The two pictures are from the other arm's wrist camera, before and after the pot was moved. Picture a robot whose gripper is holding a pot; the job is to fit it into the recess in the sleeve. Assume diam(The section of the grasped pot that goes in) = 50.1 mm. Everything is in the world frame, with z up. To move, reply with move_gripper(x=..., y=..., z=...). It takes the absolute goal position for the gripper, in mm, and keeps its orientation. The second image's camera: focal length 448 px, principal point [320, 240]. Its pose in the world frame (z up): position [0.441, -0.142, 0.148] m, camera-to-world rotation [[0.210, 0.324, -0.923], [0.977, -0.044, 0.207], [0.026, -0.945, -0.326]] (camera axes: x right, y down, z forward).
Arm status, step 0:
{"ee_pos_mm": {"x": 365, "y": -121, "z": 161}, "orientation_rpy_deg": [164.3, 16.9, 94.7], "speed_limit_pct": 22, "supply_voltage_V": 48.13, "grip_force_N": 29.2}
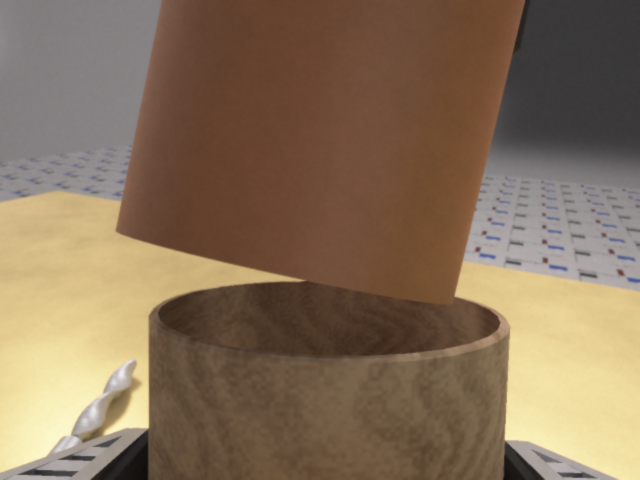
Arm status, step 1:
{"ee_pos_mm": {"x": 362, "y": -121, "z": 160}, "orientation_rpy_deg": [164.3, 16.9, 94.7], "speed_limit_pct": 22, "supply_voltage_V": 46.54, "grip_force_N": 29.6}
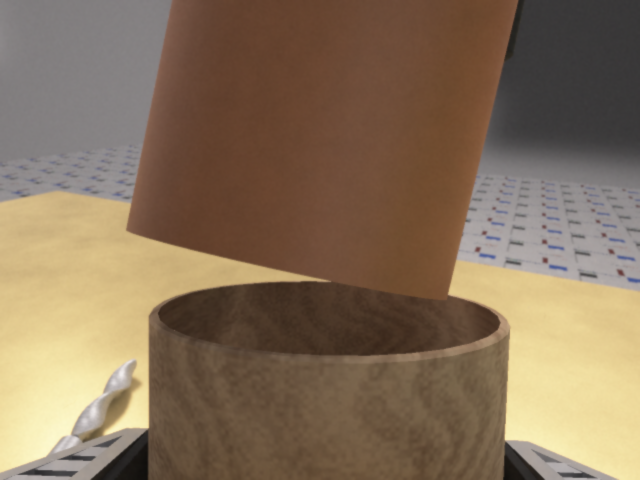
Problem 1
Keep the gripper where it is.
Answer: move_gripper(x=362, y=-121, z=160)
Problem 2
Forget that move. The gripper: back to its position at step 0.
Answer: move_gripper(x=365, y=-121, z=161)
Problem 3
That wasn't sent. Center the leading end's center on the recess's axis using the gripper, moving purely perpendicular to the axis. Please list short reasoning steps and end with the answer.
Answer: Now at {"x": 362, "y": -121, "z": 160}
Move by {"x": -1, "y": 7, "z": -1}
x: 362 - 1 = 361
y: -121 + 7 = -114
z: 160 - 1 = 159
=> move_gripper(x=361, y=-114, z=159)
